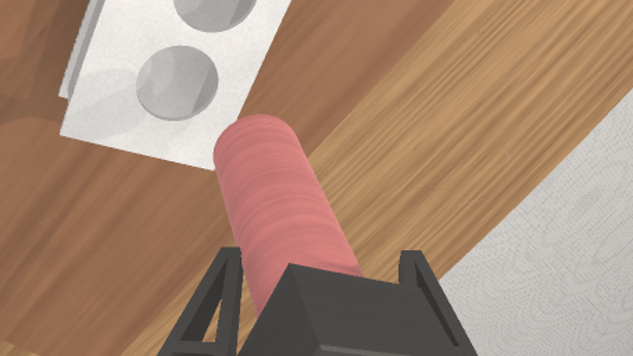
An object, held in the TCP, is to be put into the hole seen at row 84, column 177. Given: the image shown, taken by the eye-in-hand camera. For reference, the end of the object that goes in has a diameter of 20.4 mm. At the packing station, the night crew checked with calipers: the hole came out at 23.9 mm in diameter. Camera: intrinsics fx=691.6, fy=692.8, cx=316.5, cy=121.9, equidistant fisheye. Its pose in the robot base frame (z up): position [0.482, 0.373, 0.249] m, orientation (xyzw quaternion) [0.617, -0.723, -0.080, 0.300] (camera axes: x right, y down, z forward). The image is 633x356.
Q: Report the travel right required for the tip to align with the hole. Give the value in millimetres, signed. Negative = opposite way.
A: -11.4
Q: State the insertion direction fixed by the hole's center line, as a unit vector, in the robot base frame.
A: [0.00, 0.00, -1.00]
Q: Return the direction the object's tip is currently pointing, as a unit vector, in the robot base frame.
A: [-0.02, -0.07, -1.00]
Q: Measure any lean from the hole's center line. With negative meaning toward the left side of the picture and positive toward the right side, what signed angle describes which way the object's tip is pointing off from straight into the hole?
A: +4°
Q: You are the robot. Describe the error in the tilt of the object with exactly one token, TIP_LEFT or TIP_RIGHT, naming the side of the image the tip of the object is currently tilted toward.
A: TIP_RIGHT
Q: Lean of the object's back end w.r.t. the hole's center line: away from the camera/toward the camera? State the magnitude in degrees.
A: 2° toward
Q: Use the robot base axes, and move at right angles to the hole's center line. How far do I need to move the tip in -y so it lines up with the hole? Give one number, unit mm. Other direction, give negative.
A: -11.6
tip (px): (256, 153)
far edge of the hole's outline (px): (192, 117)
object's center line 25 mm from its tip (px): (279, 216)
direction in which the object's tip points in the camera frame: [-0.27, -0.48, 0.83]
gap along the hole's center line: 43.0 mm
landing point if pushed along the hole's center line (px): (216, 74)
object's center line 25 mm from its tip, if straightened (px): (288, 216)
